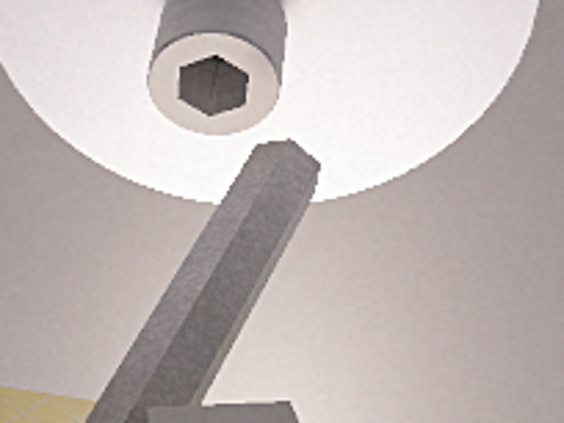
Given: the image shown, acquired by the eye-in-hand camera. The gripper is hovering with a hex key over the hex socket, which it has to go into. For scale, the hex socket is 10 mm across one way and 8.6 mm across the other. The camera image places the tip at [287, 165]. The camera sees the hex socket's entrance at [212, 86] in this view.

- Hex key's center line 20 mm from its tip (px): [227, 270]
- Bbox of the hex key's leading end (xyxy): [258, 140, 317, 189]
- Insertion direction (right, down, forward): [0.21, -0.71, 0.67]
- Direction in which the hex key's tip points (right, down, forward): [0.48, -0.65, 0.59]
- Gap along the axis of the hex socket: 7.8 mm
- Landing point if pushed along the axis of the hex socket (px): [291, 124]
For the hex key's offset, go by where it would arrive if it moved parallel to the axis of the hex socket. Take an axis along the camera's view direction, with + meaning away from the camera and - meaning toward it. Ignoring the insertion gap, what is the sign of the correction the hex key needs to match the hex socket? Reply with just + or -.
-
